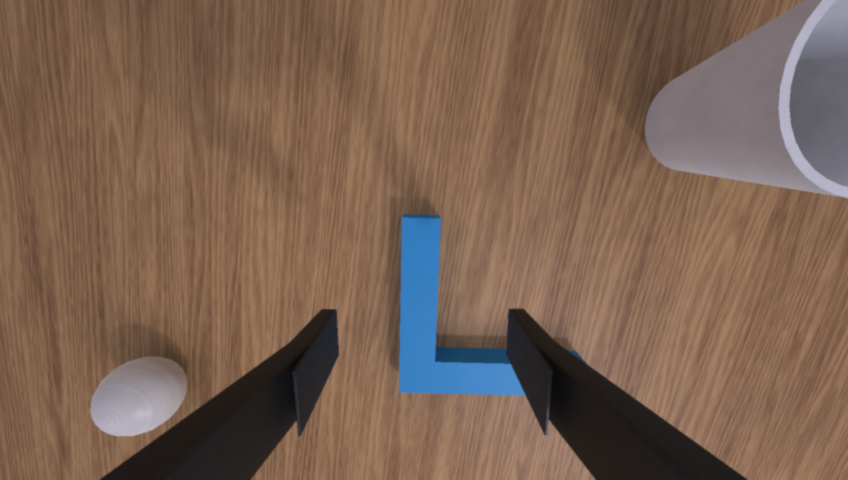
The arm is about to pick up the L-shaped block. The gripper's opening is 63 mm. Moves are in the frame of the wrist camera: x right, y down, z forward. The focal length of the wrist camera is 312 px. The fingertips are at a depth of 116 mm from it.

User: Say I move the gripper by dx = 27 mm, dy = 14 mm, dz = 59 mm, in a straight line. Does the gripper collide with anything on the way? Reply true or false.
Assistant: false

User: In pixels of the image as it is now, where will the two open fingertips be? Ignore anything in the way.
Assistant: (415, 326) and (528, 325)

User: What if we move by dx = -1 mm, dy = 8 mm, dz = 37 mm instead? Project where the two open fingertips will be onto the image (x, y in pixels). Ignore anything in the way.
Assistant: (357, 326) and (485, 326)

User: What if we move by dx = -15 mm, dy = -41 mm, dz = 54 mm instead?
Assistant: (337, 227) and (452, 227)

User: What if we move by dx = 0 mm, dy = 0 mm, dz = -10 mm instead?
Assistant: (329, 341) and (515, 340)

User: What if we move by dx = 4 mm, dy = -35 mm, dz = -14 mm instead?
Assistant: (338, 236) and (530, 236)
